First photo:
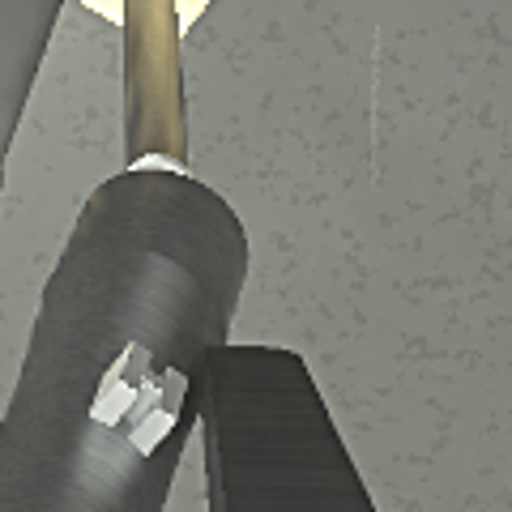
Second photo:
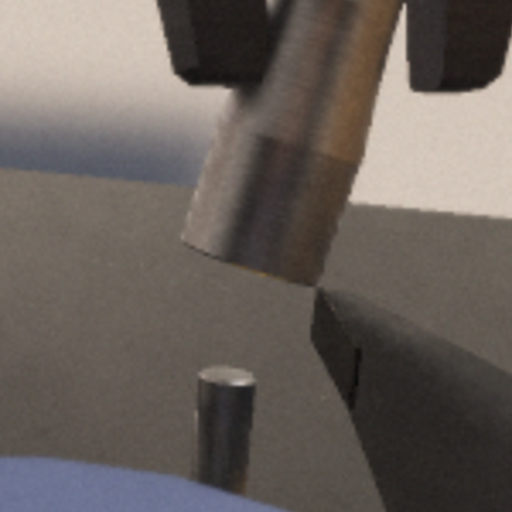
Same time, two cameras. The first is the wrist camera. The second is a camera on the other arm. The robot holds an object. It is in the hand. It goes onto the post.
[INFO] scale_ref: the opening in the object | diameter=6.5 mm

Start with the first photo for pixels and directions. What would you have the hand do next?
Swing the object's back end 13° to the right and 4° further from the camera, pivoting on its leading end. Shift the object 2.4 mm further from the camera. Then push it straight on.

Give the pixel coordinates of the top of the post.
[158, 184]

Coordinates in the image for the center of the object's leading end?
[162, 243]

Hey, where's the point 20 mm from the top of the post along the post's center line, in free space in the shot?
[164, 318]

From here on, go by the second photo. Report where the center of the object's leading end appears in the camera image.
[248, 262]

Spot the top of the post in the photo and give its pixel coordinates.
[228, 373]

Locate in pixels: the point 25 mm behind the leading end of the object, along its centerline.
[326, 31]

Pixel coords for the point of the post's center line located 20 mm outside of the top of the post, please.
[245, 191]

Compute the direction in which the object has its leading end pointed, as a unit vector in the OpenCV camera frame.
[-0.30, 0.94, 0.15]

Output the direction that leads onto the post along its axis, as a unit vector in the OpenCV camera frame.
[-0.07, 0.98, 0.18]

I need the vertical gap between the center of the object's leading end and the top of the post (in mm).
12.7 mm

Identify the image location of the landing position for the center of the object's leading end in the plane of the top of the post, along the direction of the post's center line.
[237, 379]

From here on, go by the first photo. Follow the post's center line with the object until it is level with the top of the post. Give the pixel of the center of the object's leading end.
[158, 162]

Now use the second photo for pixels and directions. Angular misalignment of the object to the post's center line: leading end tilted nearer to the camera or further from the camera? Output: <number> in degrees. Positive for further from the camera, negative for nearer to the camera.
-3

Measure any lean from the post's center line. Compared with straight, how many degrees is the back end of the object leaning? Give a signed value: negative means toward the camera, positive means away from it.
+3°
